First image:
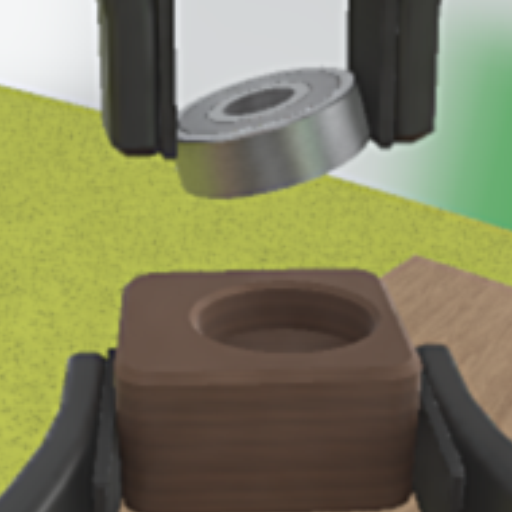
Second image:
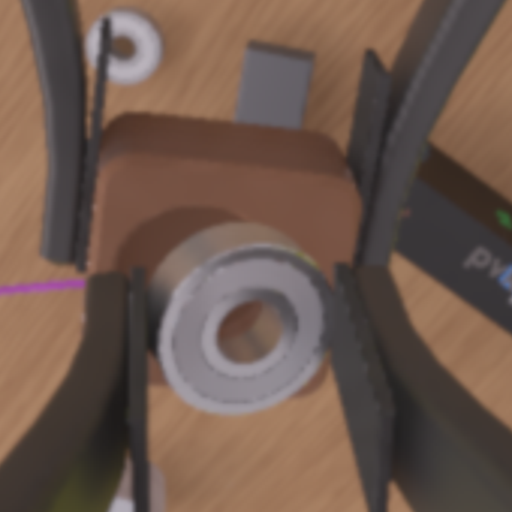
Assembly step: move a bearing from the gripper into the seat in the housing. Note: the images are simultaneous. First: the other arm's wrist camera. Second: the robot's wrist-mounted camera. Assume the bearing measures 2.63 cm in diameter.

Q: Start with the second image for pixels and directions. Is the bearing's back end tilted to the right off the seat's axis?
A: yes

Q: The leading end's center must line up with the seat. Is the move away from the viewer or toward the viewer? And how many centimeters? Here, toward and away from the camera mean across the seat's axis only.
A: away, 0.91 cm

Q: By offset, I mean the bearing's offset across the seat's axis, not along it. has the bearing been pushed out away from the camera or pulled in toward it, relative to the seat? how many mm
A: pulled in toward the camera, 9.1 mm

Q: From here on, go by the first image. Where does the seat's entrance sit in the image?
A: (285, 314)

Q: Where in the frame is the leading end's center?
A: (274, 156)

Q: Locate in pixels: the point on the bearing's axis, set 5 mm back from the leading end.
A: (264, 122)

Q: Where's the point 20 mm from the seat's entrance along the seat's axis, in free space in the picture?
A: (286, 186)

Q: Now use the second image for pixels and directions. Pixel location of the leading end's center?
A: (229, 307)

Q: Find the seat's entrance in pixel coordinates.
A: (196, 283)

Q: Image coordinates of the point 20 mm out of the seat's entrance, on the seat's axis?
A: (201, 342)

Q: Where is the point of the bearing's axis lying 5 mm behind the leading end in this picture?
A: (241, 323)

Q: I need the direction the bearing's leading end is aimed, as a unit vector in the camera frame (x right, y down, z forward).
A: [-0.28, -0.44, 0.85]

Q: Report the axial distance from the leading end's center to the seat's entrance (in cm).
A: 2.70 cm

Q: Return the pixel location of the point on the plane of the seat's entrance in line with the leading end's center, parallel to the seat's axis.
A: (219, 229)

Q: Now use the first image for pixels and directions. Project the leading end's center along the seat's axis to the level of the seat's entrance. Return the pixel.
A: (274, 341)

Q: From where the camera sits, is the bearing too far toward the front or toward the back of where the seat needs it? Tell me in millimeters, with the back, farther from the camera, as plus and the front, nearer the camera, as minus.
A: -10.1 mm

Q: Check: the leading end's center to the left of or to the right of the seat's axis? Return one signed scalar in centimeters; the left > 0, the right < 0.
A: 0.16
